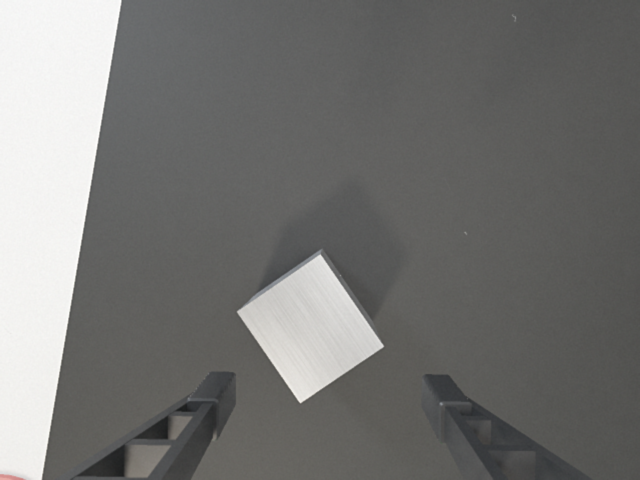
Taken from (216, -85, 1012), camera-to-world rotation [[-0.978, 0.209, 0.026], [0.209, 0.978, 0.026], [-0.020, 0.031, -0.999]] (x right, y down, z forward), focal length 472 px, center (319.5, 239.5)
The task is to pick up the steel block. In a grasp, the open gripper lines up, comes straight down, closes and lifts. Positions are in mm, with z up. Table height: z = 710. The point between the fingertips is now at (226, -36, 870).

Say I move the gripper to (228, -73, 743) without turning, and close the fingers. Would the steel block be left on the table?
Yes.

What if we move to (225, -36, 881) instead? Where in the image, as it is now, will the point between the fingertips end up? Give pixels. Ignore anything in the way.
(331, 402)

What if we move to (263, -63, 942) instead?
(50, 429)

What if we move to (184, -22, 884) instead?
(491, 425)

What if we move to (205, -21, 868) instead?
(405, 421)

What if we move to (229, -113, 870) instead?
(265, 140)
